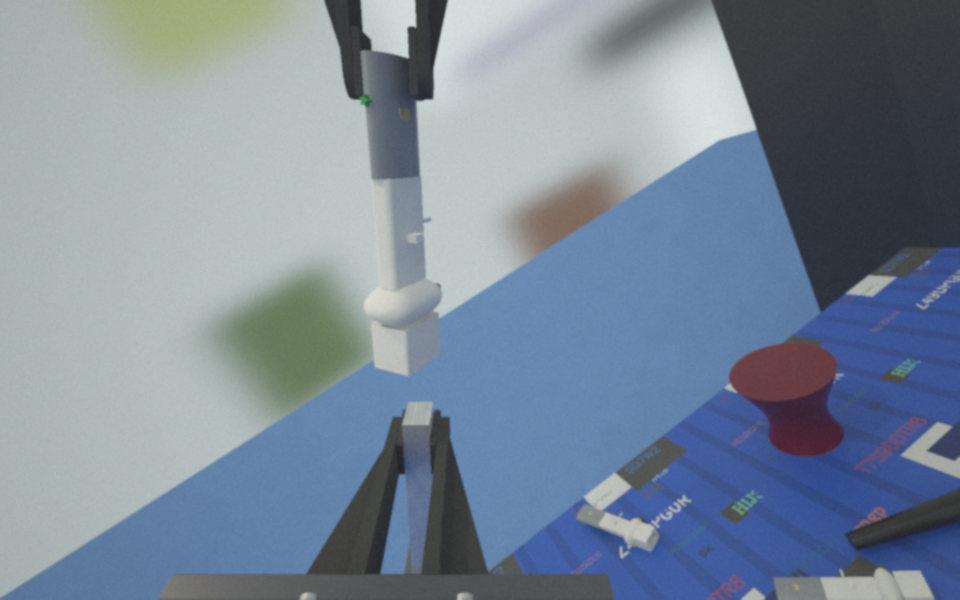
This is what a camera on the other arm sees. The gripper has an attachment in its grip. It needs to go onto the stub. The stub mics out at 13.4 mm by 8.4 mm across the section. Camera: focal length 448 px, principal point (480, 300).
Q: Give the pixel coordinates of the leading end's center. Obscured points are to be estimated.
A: (408, 360)
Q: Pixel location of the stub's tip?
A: (418, 413)
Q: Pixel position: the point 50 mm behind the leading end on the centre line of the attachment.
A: (399, 212)
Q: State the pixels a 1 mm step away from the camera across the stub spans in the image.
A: 1.7
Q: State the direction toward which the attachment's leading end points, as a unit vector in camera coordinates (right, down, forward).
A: [0.01, 0.95, 0.32]
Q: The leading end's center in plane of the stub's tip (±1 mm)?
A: no
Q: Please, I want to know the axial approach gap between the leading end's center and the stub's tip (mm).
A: 14 mm
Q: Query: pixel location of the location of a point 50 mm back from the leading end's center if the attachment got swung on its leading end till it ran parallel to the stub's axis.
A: (400, 212)
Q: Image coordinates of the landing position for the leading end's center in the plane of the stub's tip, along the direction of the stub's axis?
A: (410, 395)
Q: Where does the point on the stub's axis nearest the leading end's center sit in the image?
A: (416, 375)
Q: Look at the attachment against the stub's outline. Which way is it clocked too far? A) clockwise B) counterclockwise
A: A
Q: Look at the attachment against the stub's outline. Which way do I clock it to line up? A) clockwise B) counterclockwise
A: B
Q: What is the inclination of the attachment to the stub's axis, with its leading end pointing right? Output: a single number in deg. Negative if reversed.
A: 0
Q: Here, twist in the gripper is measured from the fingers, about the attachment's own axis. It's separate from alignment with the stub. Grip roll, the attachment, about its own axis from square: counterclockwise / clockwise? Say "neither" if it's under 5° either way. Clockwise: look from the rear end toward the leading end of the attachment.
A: clockwise
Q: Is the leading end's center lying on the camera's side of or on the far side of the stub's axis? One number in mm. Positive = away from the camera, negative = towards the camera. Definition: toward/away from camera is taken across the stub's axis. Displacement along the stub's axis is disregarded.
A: 11
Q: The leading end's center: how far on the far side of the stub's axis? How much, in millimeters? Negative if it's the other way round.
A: 11
